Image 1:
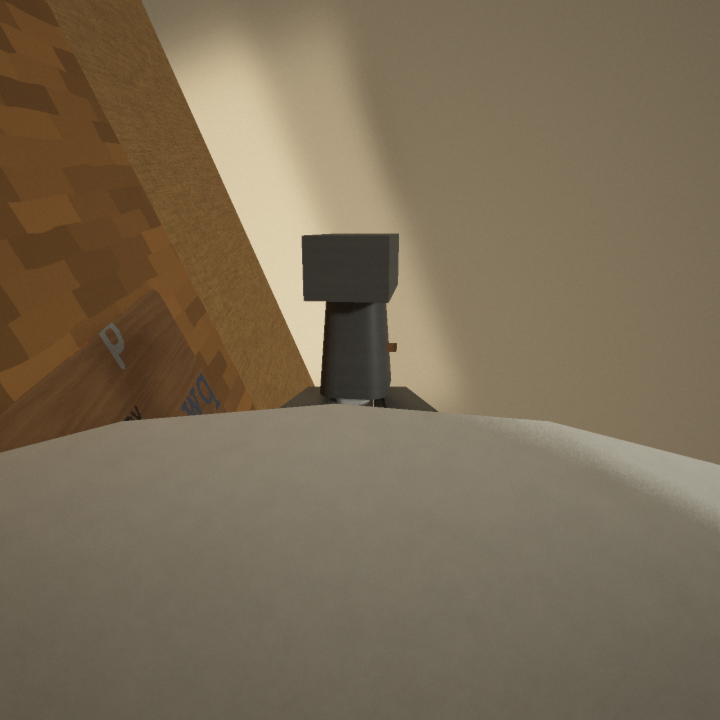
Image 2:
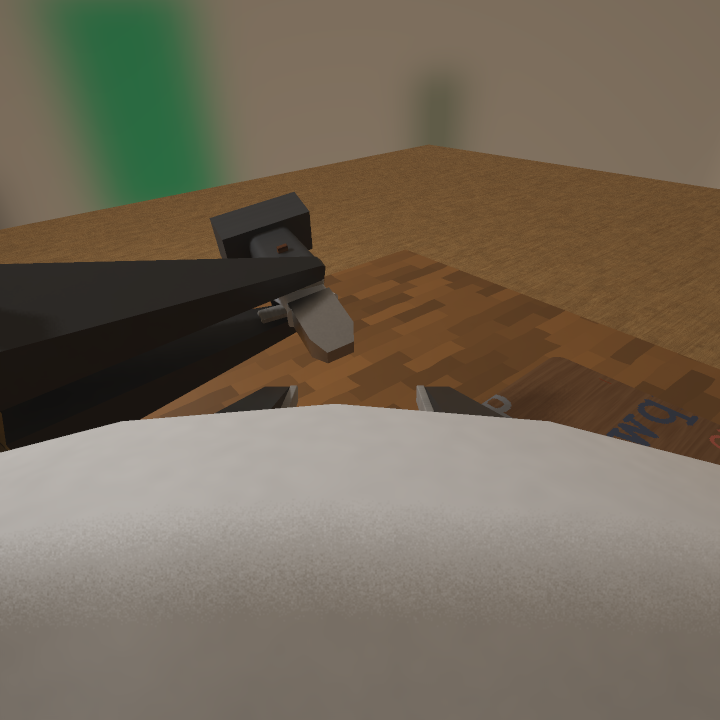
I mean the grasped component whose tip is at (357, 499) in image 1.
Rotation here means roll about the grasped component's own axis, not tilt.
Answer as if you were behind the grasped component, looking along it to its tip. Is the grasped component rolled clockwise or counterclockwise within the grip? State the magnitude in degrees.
Clockwise, 8°
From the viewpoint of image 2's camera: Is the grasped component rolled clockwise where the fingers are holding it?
No
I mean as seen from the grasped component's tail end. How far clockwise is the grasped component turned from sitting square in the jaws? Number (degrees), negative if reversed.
8
